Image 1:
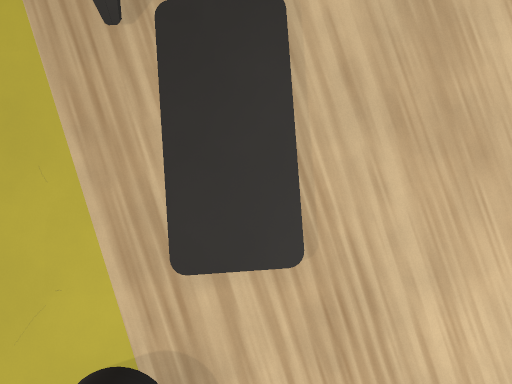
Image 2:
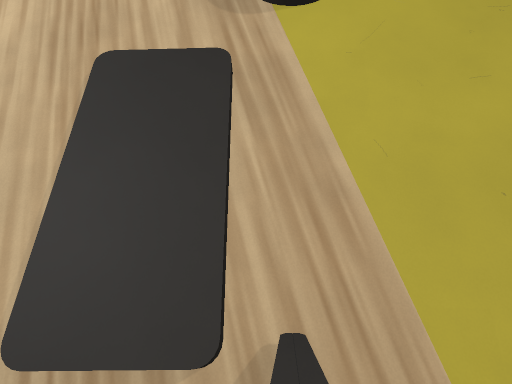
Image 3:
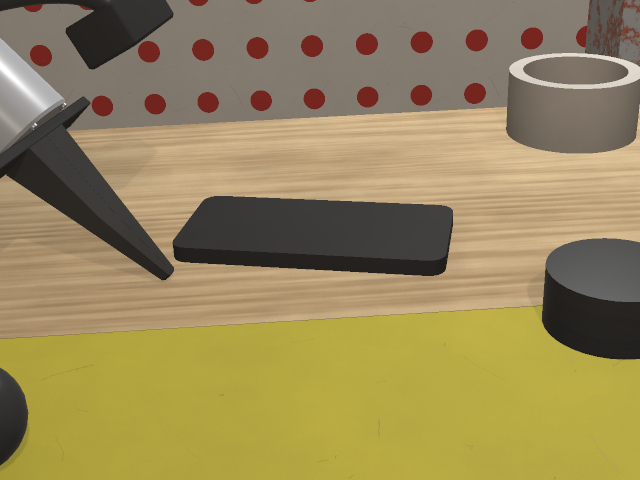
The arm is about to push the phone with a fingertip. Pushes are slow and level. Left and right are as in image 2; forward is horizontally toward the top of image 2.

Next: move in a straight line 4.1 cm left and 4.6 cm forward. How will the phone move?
It slides, and turns clockwise by about 10° (seen from above).
